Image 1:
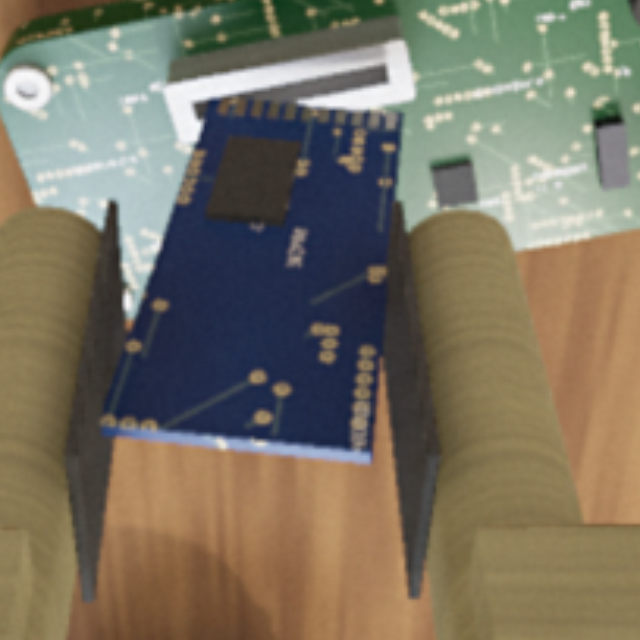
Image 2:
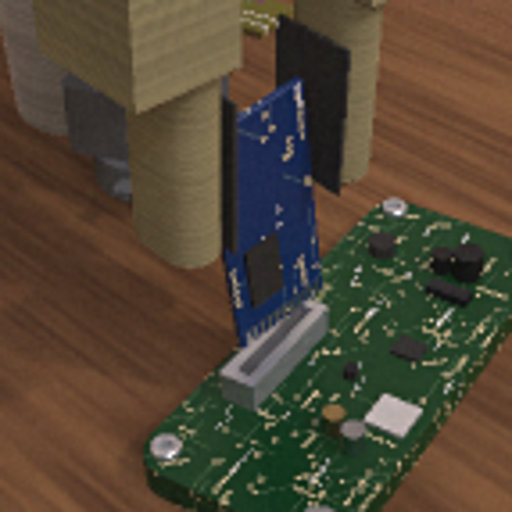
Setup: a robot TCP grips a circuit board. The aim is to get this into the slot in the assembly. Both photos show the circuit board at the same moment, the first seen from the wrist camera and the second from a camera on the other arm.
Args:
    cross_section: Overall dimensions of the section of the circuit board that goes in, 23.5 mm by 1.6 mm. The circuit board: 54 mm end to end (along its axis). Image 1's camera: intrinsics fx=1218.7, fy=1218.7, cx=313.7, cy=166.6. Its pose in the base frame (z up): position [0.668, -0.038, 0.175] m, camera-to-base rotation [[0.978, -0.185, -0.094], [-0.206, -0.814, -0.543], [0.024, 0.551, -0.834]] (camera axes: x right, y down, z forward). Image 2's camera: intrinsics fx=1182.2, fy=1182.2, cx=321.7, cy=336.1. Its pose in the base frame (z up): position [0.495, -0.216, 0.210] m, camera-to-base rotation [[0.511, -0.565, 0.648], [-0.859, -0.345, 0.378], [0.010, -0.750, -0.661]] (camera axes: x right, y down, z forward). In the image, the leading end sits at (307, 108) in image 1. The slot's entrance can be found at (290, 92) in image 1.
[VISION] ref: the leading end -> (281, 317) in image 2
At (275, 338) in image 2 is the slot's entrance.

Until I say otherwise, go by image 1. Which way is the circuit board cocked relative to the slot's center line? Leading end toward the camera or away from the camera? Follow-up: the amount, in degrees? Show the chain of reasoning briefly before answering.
If it were straight, the circuit board would be seen about 31° from end-on
It's seen about 32° from end-on
Its tail end leans 32 - 31 = 1° away from the camera, so its leading end points toward the camera
=> toward, 1 degree
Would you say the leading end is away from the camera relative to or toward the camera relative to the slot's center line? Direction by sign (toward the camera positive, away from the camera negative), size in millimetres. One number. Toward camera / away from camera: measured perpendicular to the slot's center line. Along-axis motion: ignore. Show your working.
Image 1: leading end at (307, 108), slot at (290, 92)
Image 2: leading end at (281, 317), slot at (275, 338)
Let g be the gap along the axis, d the offset away from image 1's camera, and s the offset to the right in image 1
s ≈ 2.0 mm
In image 1 it looks 2.0 mm out along the axis: 0.5 g + 0.87 d - 0.01 s = 2.0
In image 2 it looks 4.4 mm out along the axis: 0.75 g - 0.46 d + 0.47 s = 4.4
Solving: g = 4.5 mm, d = -0.2 mm
=> 0.2
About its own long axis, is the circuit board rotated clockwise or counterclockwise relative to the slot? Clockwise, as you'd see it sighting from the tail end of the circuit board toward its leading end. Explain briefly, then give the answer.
Across its leading end, its midline runs from (211, 100) to (403, 117)
Matched to the slot, that would run from (214, 120) to (402, 97)
So it's rolled about 14° clockwise
=> clockwise
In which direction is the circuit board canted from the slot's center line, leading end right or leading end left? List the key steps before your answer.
Leading end at (307, 108)
50 mm back along its center line: (242, 407)
If it were straight, that would be at (317, 402)
The difference has a component of 76.0 px left
At about 11.48 px/mm, that's 76.0 / 11.48 = 6.6 mm
Its tail end leans asin(6.6 / 50) = 8° that way, so its leading end points right
=> right
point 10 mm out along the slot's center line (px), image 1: (290, 135)
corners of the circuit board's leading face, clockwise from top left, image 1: (211, 95), (404, 111), (403, 122), (211, 106)
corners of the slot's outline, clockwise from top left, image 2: (300, 303), (312, 308), (249, 375), (236, 370)
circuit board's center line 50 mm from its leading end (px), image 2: (255, 127)
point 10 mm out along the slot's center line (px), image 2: (275, 302)
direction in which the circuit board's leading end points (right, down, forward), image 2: [0.07, 0.67, 0.74]
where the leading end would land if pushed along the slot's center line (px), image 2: (281, 333)
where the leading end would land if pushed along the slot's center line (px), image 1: (306, 90)
